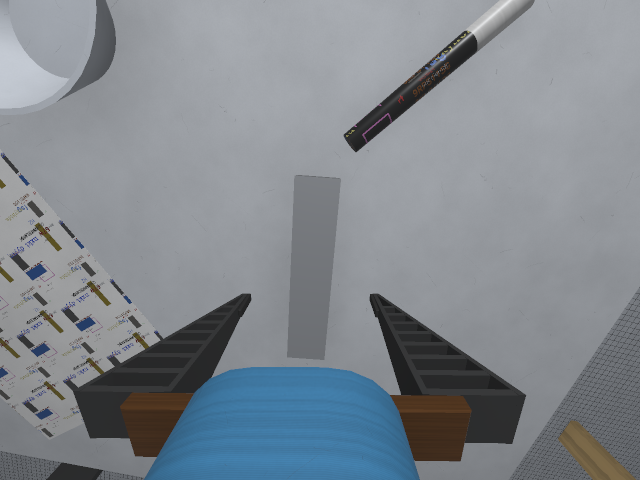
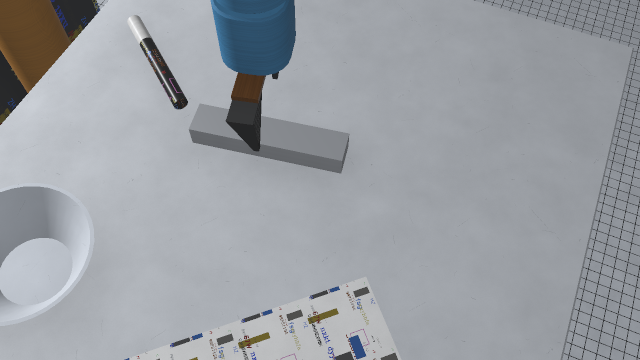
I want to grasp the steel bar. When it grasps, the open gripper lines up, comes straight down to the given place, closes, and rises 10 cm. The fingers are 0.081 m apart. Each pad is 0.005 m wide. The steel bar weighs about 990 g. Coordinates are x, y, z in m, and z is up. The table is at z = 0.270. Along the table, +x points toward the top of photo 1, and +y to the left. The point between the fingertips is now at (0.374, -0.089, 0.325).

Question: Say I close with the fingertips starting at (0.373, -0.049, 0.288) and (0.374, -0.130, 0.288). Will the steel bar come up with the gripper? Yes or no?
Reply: Yes
